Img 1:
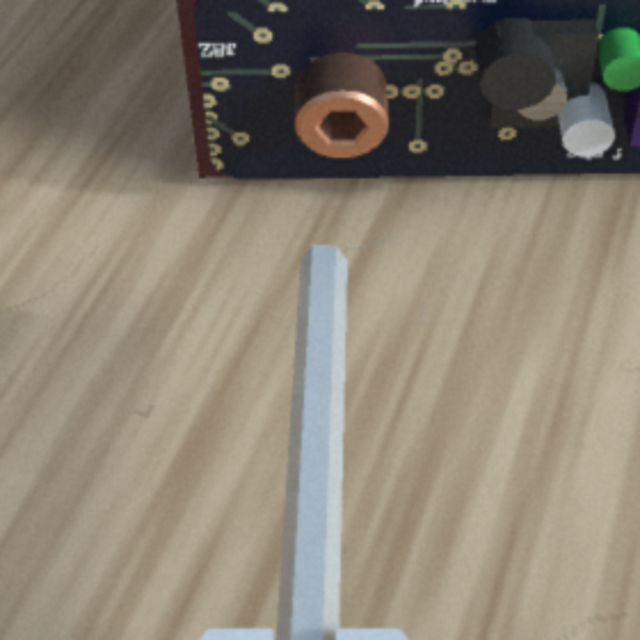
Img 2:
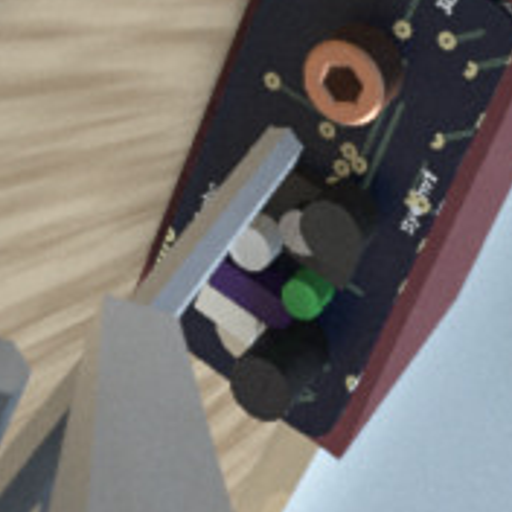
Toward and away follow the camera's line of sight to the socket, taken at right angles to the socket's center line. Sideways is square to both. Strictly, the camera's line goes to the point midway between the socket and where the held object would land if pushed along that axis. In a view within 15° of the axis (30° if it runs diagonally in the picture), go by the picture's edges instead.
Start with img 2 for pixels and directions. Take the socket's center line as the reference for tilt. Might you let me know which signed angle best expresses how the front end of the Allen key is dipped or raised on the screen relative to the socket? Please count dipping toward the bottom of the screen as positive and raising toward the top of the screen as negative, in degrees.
-5°
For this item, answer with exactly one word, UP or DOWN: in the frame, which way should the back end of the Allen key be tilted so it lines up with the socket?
UP
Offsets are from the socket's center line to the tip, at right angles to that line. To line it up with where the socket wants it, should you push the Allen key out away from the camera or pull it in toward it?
Push out
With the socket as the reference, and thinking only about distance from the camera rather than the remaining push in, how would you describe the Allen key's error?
Closer to the camera than the target
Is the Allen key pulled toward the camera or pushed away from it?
pulled
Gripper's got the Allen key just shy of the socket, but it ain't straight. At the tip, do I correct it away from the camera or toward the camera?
Toward
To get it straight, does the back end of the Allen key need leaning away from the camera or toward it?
Away from the camera
